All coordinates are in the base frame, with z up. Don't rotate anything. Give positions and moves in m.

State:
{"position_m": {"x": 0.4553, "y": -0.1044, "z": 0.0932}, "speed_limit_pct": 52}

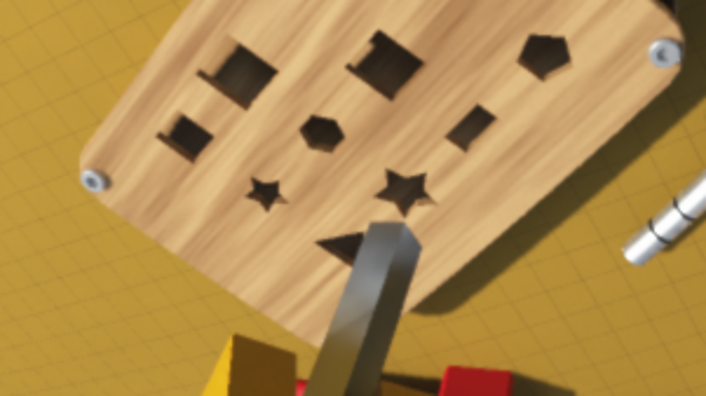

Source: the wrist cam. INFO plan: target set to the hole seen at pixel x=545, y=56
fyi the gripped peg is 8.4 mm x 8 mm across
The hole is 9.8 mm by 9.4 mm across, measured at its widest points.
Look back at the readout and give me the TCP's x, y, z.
{"x": 0.4553, "y": -0.1044, "z": 0.0932}

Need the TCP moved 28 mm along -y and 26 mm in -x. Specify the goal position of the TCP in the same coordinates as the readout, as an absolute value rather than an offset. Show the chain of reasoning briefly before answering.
Now at {"x": 0.4553, "y": -0.1044, "z": 0.0932}
Move by {"x": -0.0260, "y": -0.0280, "z": 0.0000}
x: 0.4553 - 0.0260 = 0.4293
y: -0.1044 - 0.0280 = -0.1324
z: 0.0932 + 0.0000 = 0.0932
Final answer: {"x": 0.4293, "y": -0.1324, "z": 0.0932}

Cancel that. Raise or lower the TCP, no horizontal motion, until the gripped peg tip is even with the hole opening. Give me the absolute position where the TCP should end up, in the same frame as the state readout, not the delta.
{"x": 0.4553, "y": -0.1044, "z": 0.0513}
